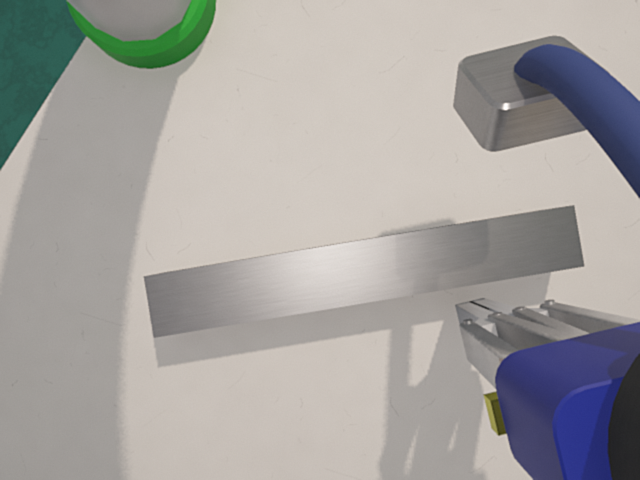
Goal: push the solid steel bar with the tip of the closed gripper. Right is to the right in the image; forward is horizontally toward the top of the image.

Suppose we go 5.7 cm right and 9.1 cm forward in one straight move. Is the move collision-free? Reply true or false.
false
